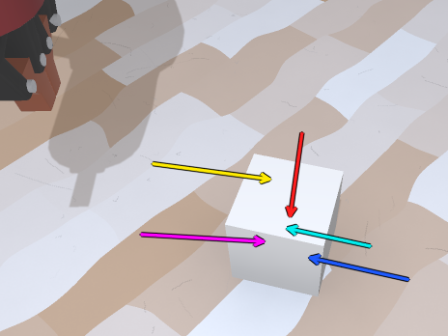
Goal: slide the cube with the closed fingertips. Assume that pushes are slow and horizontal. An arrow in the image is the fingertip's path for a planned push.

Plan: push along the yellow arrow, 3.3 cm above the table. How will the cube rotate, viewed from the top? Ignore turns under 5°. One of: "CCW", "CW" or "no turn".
CW

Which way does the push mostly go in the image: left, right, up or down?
right
